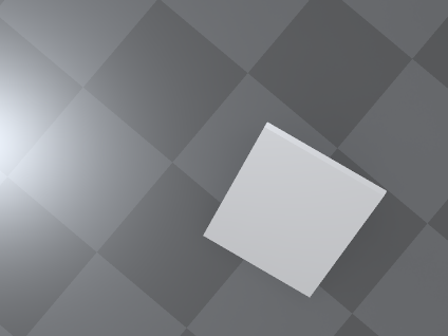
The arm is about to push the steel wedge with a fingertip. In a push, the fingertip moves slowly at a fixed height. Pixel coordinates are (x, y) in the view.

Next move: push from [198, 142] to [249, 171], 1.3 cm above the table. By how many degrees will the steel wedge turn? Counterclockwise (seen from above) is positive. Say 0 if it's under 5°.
0
